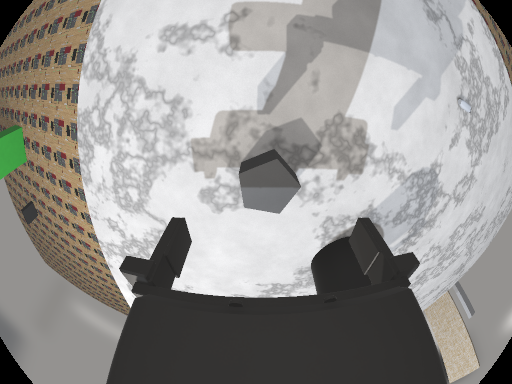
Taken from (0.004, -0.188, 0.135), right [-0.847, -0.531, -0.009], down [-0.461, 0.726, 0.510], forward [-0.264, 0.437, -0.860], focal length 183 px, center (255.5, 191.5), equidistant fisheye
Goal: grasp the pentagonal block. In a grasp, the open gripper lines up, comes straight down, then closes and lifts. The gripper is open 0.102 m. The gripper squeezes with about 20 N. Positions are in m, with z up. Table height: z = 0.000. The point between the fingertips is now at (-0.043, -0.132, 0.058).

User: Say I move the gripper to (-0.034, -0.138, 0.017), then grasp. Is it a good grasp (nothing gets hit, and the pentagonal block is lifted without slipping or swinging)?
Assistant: Yes.

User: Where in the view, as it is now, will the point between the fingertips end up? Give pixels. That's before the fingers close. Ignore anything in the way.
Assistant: (264, 183)

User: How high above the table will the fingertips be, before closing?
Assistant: 0.017 m

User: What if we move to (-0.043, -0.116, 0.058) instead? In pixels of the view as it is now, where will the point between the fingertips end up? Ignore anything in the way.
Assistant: (259, 247)

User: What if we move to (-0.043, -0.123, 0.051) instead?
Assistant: (265, 232)
